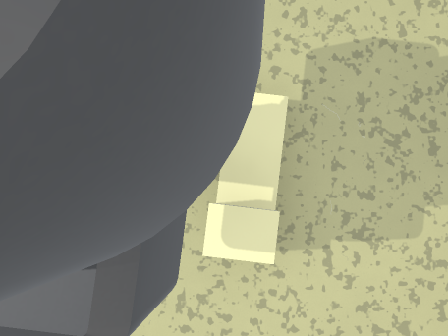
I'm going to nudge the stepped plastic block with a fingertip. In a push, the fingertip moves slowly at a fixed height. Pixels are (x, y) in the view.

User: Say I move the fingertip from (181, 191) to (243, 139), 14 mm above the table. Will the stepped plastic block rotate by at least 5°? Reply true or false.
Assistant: true
